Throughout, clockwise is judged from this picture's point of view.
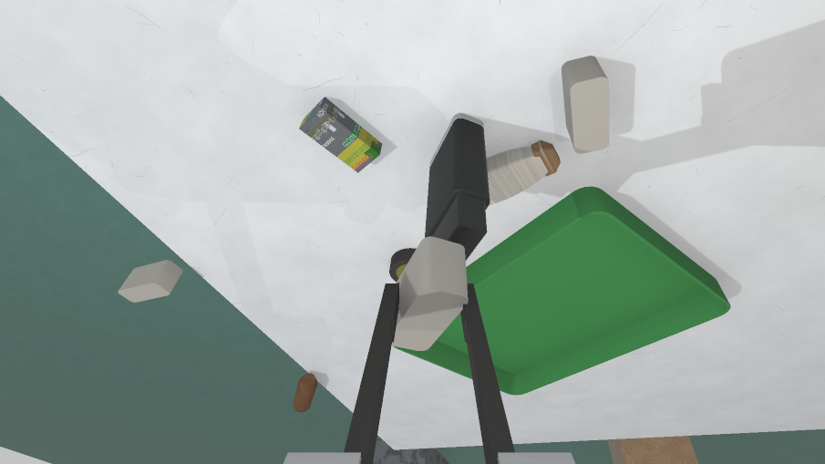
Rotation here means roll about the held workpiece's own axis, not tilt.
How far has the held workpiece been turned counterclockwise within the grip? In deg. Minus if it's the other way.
-22.1

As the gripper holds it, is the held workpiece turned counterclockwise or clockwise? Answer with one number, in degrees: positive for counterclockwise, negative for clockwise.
-22.1

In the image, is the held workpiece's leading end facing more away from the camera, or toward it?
Away
